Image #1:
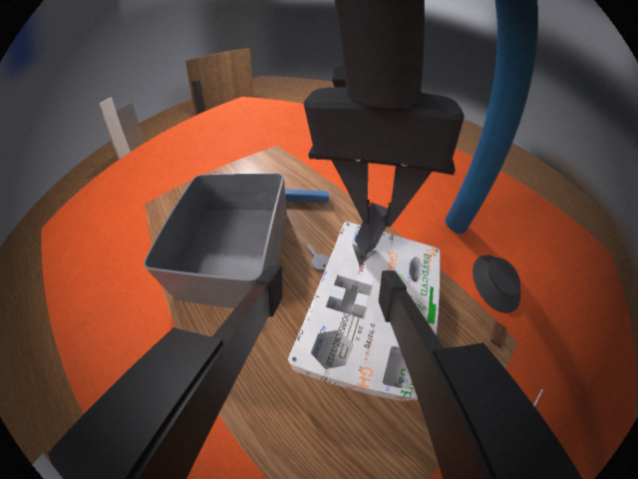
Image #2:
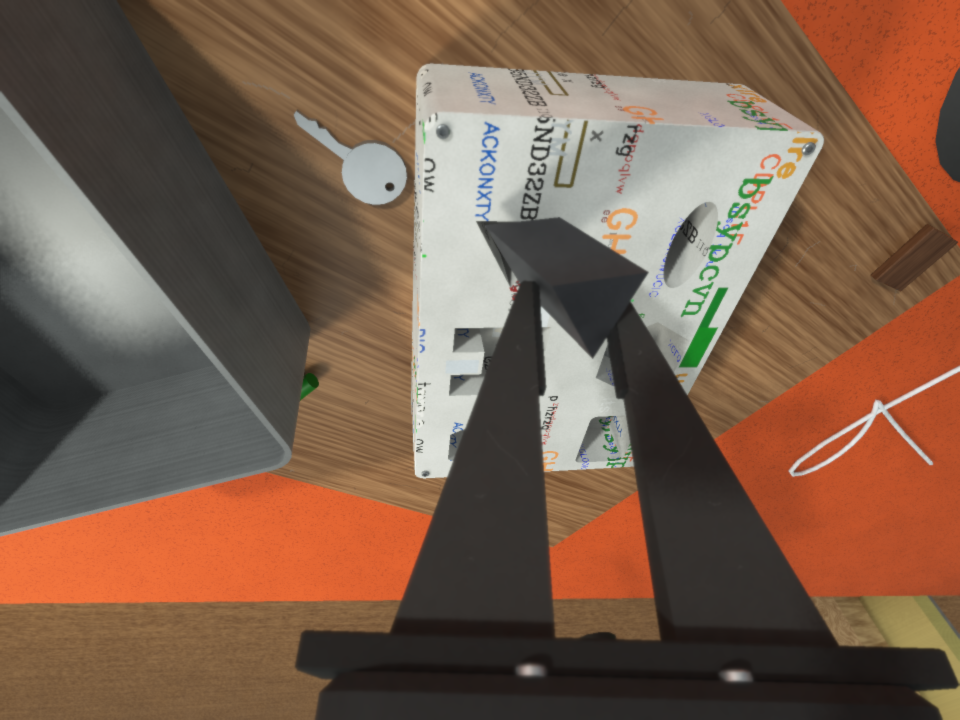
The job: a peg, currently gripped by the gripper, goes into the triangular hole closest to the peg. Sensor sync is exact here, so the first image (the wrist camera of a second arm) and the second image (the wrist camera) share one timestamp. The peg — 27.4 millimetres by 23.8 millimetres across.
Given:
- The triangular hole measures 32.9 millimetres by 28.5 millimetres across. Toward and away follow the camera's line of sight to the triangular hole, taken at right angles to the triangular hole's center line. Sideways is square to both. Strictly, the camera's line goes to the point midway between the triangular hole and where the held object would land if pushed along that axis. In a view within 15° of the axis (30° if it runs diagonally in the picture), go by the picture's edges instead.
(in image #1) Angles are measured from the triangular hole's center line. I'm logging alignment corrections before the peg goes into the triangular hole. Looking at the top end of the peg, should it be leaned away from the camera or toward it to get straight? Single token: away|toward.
toward
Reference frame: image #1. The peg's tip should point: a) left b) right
b
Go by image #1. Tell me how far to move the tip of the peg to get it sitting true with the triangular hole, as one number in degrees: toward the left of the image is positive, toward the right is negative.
-8.1°
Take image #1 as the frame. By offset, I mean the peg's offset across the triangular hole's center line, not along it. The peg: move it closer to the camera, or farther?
Closer
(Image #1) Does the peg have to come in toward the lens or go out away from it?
in
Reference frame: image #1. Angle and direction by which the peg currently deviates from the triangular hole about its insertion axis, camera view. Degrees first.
3.7° counterclockwise
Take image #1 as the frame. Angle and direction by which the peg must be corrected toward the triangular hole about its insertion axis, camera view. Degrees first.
3.7° clockwise
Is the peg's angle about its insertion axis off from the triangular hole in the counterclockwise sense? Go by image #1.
Yes.
